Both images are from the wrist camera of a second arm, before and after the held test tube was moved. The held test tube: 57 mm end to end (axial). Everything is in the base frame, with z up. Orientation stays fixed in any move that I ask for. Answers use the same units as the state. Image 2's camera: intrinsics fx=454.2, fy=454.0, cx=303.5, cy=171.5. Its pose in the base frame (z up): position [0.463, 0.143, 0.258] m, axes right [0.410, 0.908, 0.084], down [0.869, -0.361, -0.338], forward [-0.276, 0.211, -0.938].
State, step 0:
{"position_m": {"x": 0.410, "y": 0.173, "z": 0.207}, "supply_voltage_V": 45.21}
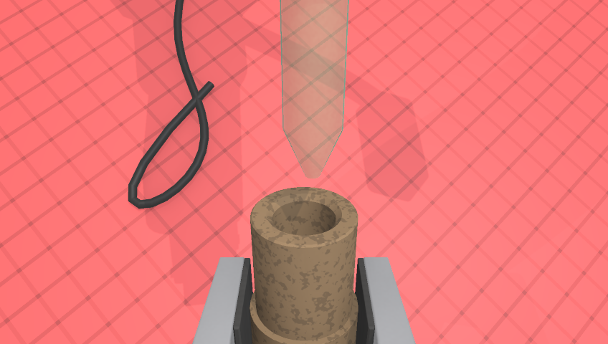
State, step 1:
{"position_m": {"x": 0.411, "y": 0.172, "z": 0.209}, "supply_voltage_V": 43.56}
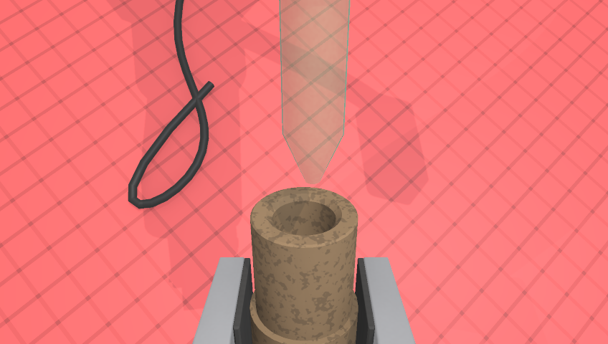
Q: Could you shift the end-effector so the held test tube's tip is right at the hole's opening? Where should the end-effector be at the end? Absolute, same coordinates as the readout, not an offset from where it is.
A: {"x": 0.414, "y": 0.170, "z": 0.197}
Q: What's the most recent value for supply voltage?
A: 43.56 V
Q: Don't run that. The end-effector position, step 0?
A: {"x": 0.410, "y": 0.173, "z": 0.207}
